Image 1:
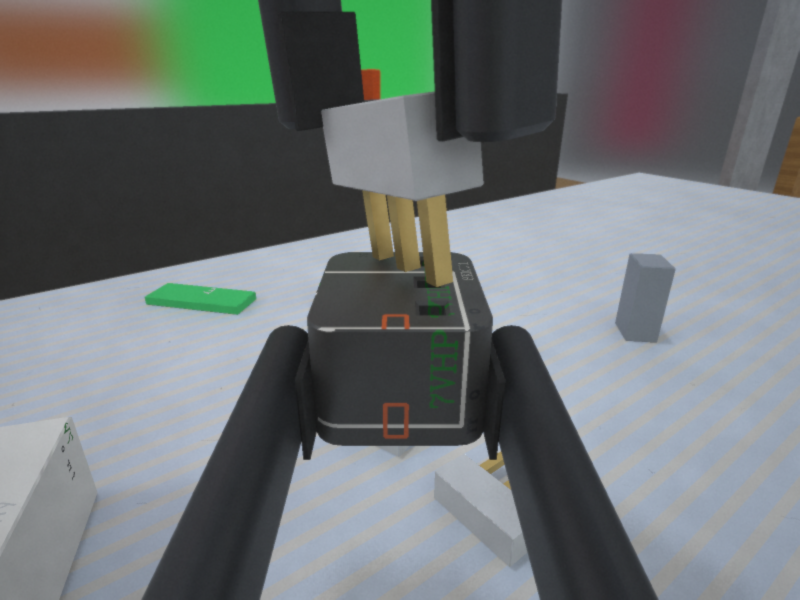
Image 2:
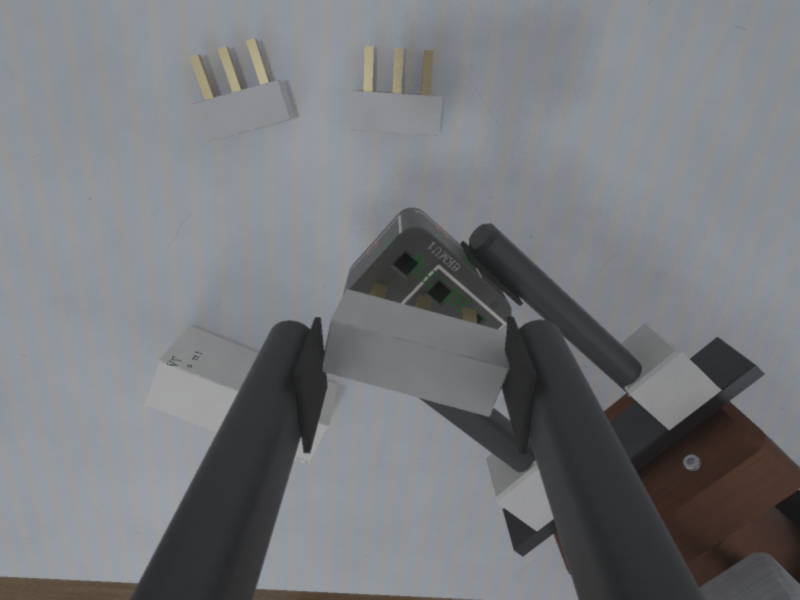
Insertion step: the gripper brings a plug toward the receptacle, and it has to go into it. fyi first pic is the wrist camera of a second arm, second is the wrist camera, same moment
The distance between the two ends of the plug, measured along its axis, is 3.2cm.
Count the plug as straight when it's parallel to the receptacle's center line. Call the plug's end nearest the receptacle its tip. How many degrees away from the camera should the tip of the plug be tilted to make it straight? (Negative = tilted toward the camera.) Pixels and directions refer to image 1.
3°
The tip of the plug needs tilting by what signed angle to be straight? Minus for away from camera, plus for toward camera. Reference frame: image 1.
-3°
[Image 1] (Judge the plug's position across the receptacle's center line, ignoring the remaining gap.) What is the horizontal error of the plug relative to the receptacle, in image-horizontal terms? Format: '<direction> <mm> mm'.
left 4 mm
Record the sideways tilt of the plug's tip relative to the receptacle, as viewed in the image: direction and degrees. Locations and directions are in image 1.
Right, 8°
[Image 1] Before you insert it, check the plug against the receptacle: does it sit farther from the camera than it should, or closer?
Farther
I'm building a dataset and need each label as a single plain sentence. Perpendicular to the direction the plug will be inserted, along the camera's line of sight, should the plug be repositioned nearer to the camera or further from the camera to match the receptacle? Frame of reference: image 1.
It should be repositioned nearer to the camera.
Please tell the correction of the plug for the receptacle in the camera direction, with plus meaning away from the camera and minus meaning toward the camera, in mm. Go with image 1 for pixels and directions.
-2 mm
